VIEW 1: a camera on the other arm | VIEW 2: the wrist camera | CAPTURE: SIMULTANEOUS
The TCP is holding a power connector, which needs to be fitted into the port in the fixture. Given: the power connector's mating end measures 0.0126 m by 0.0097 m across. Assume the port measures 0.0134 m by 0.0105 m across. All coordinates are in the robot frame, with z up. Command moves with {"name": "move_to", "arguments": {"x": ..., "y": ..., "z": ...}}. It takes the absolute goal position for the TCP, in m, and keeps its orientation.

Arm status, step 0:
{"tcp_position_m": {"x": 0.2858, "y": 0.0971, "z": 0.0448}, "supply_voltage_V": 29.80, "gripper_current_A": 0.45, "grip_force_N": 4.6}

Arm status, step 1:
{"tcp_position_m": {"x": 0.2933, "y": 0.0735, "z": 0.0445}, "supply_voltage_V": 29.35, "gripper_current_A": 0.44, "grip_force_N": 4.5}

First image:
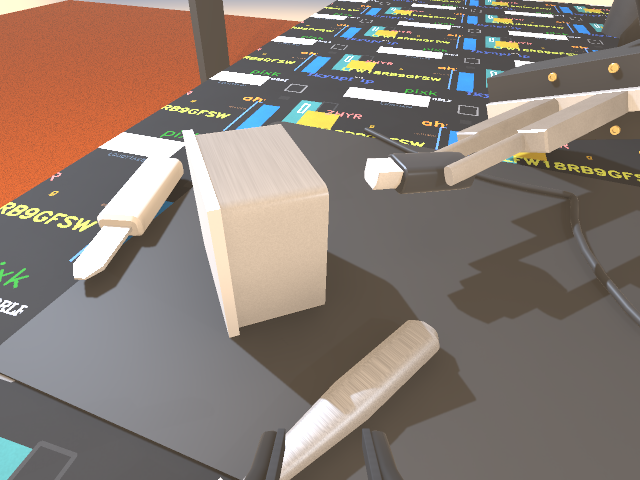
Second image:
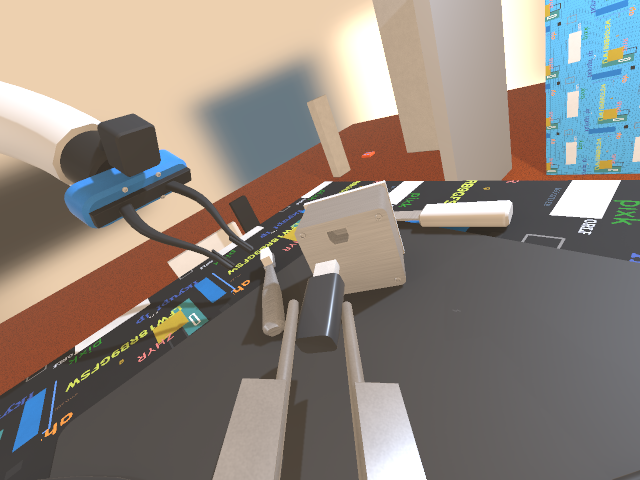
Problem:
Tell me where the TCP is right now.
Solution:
{"x": 0.2933, "y": 0.0735, "z": 0.0445}
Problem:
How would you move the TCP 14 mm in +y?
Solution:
{"name": "move_to", "arguments": {"x": 0.2933, "y": 0.0875, "z": 0.0445}}
